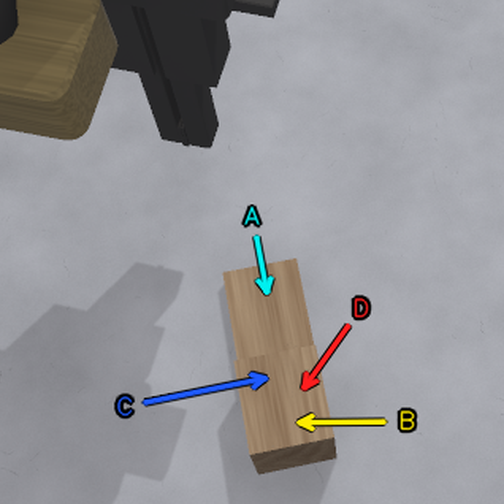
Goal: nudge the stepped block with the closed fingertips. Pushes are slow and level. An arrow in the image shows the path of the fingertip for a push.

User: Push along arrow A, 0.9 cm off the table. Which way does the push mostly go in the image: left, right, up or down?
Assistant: down

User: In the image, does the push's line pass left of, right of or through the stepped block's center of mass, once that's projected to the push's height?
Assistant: Through it

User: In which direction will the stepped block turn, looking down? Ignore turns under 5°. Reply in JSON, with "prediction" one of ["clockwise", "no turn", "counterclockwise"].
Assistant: {"prediction": "no turn"}
